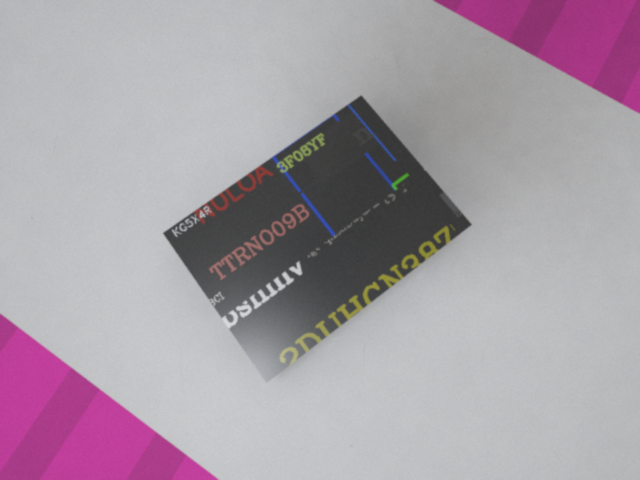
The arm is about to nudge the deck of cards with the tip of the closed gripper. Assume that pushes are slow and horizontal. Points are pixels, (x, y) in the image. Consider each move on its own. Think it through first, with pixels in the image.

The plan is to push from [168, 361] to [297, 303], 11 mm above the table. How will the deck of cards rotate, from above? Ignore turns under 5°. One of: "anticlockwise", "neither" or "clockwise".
Center of mass: [317, 234]
Looking along the push, its line passes 22 mm right of the center of mass.
Pushing on the right turns it counterclockwise.
Answer: anticlockwise

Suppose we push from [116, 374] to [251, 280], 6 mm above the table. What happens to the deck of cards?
Center of mass: [317, 234]
Looking along the push, its line passes 1 mm left of the center of mass.
That leaves almost no lever to turn it.
Answer: It slides along with almost no turn.

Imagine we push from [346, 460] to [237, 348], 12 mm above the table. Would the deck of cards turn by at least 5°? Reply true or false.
Center of mass: [317, 234]
Looking along the push, its line passes 53 mm left of the center of mass.
Pushing on the left turns it clockwise.
Answer: true
